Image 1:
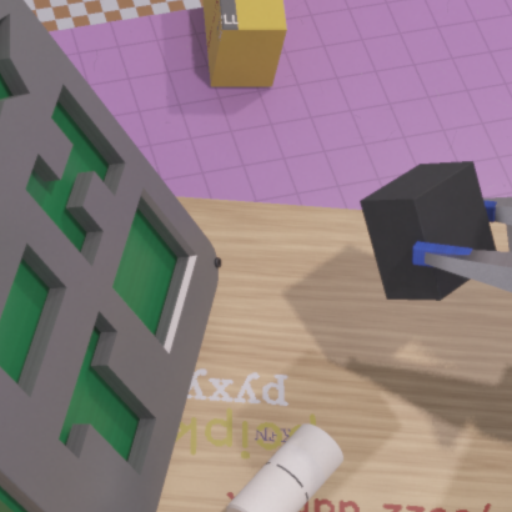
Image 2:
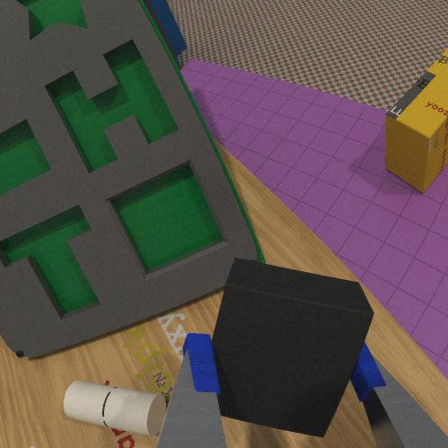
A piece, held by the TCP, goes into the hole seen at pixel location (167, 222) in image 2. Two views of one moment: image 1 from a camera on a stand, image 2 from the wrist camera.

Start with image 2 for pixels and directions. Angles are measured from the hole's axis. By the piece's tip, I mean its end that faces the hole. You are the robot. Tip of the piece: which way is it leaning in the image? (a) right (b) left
a

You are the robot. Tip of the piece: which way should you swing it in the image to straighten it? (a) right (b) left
b

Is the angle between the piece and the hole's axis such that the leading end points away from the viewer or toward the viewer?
Away

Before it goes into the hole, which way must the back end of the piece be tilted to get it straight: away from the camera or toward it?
The back end must be tilted 9° away from the camera.

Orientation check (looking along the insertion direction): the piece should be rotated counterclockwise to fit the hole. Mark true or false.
True

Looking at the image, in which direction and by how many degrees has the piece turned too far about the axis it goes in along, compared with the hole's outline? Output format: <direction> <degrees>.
clockwise 34

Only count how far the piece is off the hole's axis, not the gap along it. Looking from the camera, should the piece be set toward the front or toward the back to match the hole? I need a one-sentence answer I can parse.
It should be set toward the front.

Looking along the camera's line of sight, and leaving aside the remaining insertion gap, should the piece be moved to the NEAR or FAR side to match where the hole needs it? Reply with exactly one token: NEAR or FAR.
NEAR

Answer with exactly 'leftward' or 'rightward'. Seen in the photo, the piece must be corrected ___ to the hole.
leftward

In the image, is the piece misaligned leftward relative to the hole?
No
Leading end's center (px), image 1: (402, 230)
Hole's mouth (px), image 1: (156, 270)
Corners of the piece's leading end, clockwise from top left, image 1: (359, 201), (418, 165), (443, 258), (386, 297)
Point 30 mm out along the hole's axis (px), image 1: (220, 266)
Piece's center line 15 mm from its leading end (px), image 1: (433, 230)
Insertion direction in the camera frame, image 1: [-0.81, 0.10, 0.58]
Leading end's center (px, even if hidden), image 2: (281, 328)
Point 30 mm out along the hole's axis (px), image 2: (168, 240)
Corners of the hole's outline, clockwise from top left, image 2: (109, 202), (189, 164), (224, 242), (146, 276)
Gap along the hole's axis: 92.2 mm
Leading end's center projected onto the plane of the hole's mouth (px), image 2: (238, 240)
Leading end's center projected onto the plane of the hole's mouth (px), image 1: (200, 246)

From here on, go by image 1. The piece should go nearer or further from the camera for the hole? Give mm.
Nearer, 37.9 mm.
